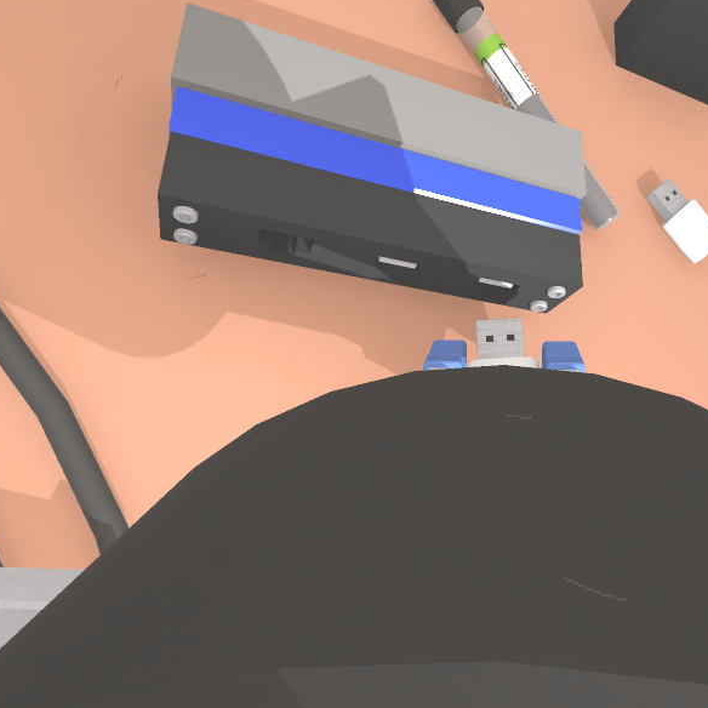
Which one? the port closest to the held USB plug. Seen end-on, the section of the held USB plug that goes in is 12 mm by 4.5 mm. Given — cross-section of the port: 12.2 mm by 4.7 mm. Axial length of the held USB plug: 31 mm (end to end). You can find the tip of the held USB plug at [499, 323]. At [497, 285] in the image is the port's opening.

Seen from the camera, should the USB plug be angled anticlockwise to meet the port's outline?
No
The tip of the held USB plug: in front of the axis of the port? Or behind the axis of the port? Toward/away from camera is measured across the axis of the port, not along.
In front
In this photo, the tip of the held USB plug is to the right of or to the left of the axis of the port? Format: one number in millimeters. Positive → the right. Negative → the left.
0
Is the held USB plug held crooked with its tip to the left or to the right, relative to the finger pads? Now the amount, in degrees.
4° left
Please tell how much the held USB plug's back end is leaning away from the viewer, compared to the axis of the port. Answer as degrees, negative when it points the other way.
-7
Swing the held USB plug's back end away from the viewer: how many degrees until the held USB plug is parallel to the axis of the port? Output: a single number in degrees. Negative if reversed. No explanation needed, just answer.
7
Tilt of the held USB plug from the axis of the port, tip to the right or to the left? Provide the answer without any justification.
Left
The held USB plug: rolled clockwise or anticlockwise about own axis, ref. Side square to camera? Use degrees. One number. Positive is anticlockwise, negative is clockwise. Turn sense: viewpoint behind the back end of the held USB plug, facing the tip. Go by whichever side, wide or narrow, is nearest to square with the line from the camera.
-1
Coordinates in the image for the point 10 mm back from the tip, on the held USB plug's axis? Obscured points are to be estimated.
[501, 357]
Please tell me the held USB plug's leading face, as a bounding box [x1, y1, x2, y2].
[475, 317, 522, 328]
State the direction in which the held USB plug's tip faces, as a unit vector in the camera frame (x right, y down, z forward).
[-0.04, -0.89, 0.45]
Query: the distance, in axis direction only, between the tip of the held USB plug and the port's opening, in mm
13
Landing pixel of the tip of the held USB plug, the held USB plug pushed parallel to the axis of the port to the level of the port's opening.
[498, 280]
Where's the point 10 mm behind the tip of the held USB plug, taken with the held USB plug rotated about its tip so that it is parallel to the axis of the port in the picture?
[499, 359]
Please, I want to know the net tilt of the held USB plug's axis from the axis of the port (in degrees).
7
